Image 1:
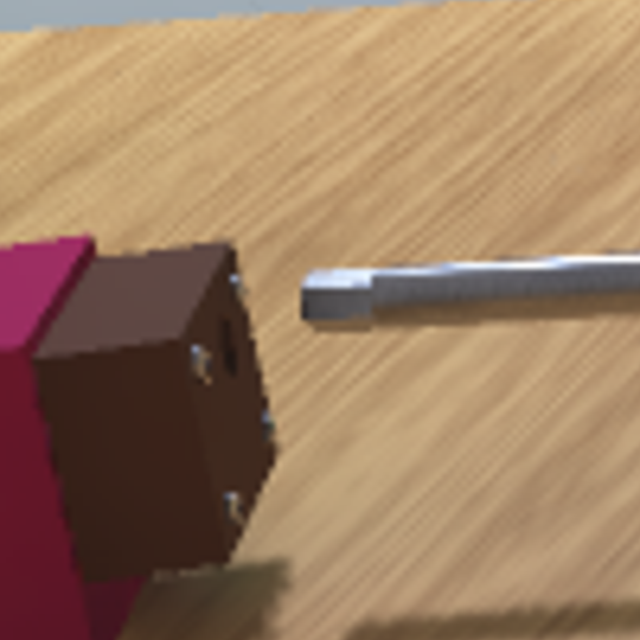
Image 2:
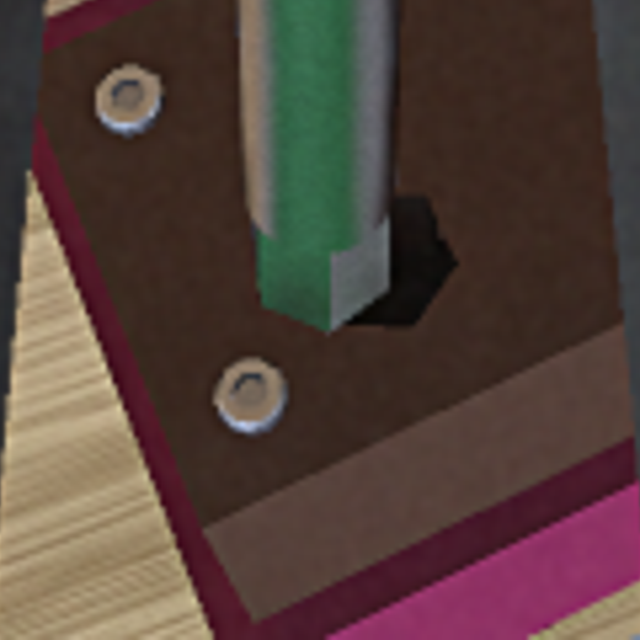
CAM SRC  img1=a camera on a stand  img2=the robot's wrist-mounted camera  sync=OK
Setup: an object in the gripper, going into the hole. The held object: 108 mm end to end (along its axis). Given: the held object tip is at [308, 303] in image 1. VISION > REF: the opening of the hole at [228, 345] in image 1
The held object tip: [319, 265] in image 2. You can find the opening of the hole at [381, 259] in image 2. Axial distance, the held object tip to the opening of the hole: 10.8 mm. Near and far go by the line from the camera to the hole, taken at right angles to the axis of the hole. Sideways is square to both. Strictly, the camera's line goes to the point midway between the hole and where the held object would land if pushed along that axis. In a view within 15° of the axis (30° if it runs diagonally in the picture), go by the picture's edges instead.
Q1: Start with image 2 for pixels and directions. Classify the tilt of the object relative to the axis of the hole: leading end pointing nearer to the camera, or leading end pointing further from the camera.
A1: Nearer
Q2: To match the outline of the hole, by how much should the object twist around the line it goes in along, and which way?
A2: Anticlockwise, 15°.
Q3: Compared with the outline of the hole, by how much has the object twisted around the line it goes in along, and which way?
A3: Clockwise, 15°.
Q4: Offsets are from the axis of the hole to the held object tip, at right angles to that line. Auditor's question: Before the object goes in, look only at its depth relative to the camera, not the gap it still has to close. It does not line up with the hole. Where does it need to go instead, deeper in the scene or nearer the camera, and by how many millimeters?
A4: Deeper in the scene, 3.2 mm
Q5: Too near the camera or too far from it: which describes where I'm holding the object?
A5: Too near the camera.
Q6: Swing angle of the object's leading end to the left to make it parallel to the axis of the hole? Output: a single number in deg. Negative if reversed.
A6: -10
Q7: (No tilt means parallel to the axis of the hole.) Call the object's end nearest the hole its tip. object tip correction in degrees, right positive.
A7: 10
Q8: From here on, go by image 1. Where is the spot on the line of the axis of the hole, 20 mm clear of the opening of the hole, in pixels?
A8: [378, 324]
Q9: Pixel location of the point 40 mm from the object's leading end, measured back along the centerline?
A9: [601, 286]
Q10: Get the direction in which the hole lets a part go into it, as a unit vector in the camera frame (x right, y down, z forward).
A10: [-0.99, 0.14, -0.01]
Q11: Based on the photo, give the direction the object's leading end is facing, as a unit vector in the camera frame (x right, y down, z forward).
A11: [-0.99, 0.05, 0.14]
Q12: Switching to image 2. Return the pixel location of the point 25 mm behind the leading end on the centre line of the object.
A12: [319, 45]
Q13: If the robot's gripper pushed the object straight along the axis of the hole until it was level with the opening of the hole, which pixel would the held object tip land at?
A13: [346, 332]
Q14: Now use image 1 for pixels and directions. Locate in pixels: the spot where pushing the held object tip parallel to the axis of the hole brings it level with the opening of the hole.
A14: [227, 314]
